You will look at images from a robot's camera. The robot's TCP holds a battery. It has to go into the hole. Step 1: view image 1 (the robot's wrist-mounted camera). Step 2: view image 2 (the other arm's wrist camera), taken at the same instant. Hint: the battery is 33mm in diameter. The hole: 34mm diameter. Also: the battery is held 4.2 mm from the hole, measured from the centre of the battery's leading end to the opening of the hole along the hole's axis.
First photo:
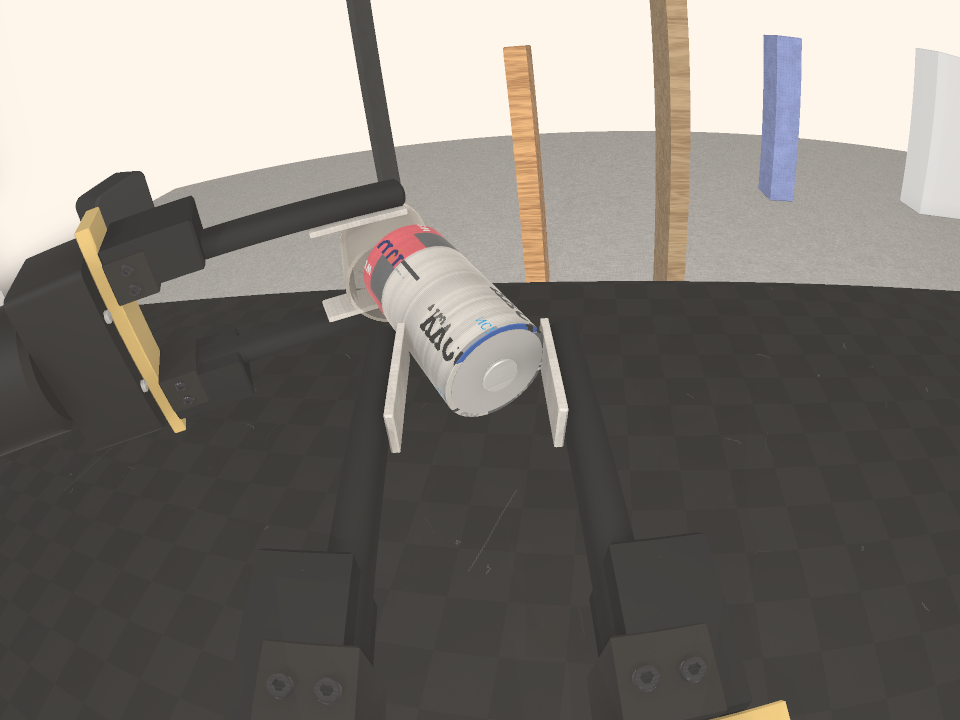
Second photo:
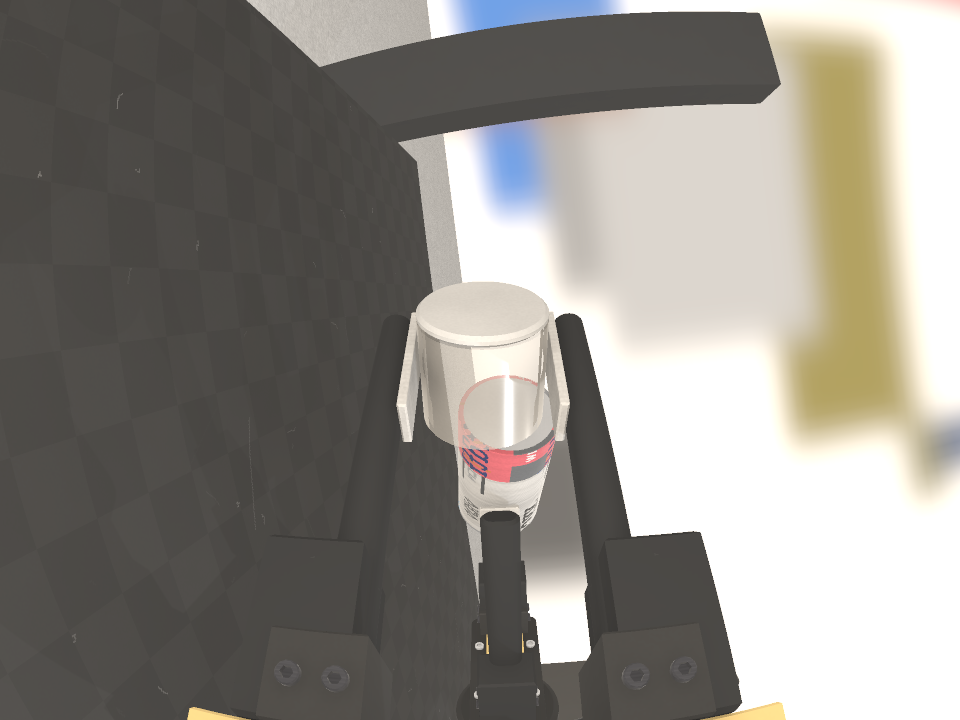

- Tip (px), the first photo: (406, 266)
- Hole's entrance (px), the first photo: (394, 281)
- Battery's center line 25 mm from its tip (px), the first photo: (438, 303)
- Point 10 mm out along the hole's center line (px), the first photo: (398, 296)
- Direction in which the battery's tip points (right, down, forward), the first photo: [-0.52, -0.60, 0.61]
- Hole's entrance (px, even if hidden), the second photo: (483, 410)
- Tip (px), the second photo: (509, 412)
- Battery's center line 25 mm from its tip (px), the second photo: (504, 454)
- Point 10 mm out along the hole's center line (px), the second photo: (483, 435)
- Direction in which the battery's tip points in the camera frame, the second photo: [0.04, -0.69, -0.72]
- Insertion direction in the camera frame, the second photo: [0.00, -0.86, -0.52]
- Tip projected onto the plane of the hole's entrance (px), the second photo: (509, 401)
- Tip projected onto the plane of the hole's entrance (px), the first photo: (404, 260)
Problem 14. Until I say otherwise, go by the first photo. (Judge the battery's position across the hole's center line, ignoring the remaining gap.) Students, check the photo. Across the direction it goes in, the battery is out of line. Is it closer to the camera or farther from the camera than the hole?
Closer
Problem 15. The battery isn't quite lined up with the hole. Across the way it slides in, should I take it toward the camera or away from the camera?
away
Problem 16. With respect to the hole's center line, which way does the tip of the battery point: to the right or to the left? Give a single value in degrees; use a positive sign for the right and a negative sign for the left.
-14
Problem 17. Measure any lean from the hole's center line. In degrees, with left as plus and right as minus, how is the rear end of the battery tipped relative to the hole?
-14°
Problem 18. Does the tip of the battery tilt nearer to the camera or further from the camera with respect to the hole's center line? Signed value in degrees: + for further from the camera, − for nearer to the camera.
-5
